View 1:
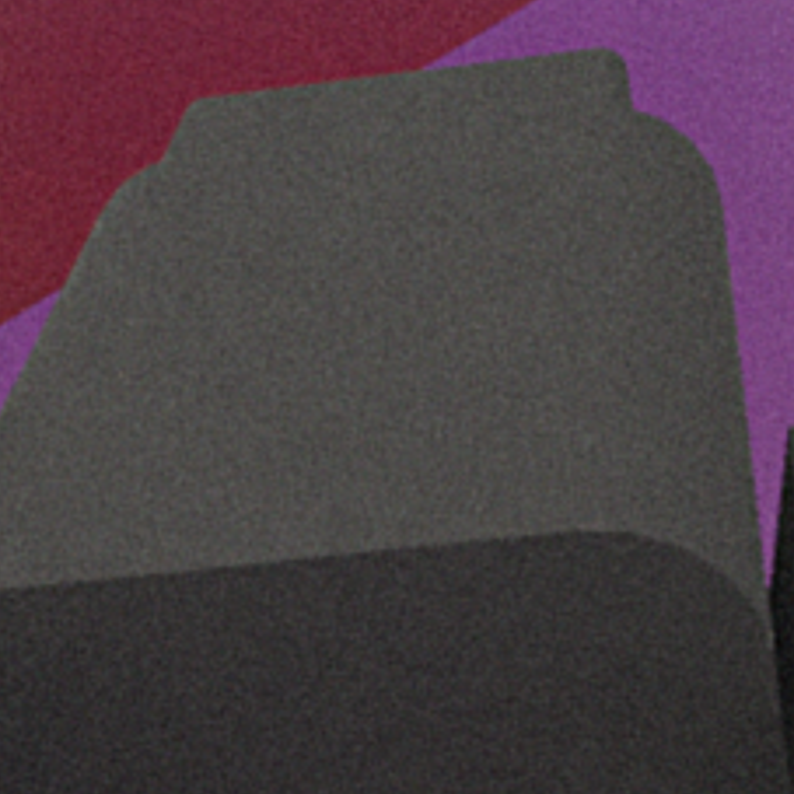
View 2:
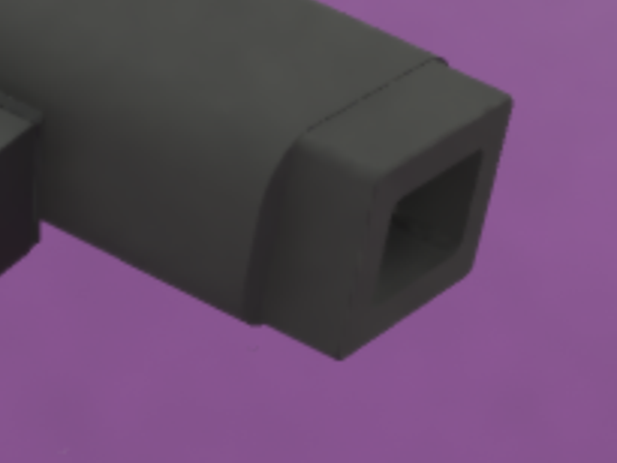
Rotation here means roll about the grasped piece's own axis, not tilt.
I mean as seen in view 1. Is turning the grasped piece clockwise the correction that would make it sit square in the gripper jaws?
Yes
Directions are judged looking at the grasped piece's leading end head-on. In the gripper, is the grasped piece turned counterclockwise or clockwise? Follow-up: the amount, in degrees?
Clockwise, 11 degrees
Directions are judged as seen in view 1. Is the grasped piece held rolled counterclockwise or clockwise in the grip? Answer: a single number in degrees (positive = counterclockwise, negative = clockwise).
+11
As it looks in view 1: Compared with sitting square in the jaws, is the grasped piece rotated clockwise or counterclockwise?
Counterclockwise
